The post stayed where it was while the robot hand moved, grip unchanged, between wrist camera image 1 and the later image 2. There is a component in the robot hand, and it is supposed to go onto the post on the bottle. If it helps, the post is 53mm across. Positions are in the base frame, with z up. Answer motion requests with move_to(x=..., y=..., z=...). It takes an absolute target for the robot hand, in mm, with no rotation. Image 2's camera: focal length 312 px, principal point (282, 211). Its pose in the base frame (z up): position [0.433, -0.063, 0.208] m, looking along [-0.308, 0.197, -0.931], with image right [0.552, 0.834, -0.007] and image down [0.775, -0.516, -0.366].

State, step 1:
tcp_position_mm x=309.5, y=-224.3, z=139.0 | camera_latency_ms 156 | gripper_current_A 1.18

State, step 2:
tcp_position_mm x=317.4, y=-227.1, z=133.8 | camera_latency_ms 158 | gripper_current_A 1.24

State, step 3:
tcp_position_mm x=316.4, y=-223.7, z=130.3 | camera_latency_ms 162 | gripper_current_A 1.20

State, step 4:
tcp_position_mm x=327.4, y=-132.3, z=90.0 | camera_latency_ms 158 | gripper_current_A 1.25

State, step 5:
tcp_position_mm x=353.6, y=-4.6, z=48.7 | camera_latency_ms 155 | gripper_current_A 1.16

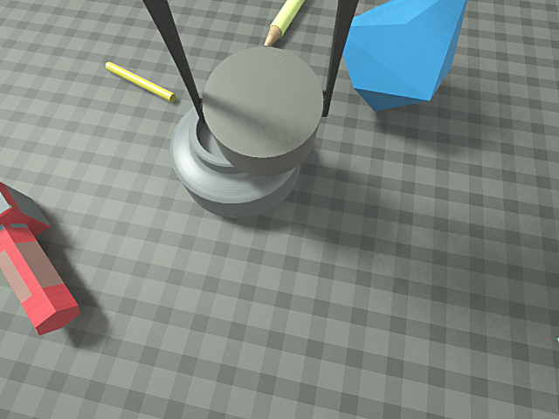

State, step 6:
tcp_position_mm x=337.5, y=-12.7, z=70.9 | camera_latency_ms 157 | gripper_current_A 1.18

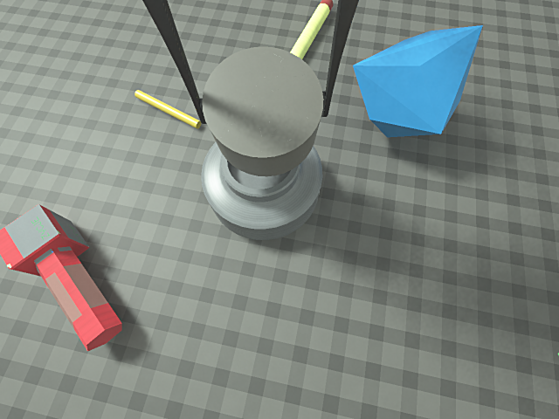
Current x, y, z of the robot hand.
x=337.5, y=-12.7, z=70.9
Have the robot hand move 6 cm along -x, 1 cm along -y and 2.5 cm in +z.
move_to(x=277.5, y=-22.7, z=95.9)
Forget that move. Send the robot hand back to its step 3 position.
move_to(x=316.4, y=-223.7, z=130.3)
